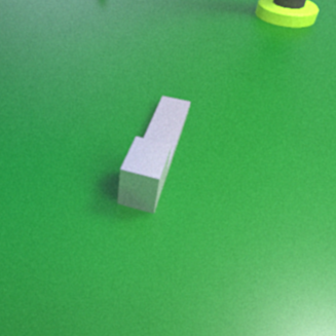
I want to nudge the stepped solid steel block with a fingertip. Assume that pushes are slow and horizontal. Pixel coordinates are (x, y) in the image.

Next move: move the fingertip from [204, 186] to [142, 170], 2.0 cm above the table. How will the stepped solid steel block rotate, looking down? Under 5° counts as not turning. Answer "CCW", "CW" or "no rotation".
CW
